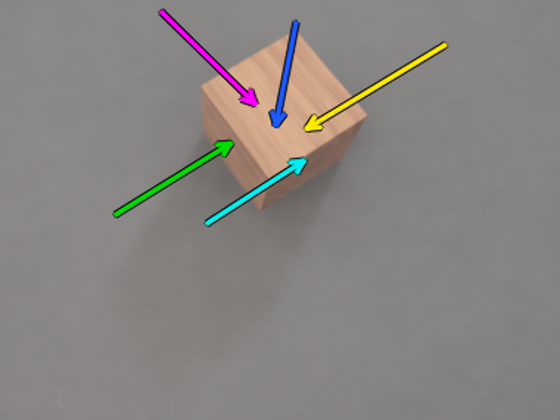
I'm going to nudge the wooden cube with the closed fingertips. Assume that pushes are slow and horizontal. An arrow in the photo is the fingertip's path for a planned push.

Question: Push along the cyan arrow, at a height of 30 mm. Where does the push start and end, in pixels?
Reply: From [207, 223] to [303, 160]

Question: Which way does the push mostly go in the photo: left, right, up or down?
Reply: right

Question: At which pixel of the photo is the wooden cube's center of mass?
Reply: [277, 125]

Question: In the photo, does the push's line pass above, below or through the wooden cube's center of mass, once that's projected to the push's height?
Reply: Below it

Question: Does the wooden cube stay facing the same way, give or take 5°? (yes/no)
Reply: no
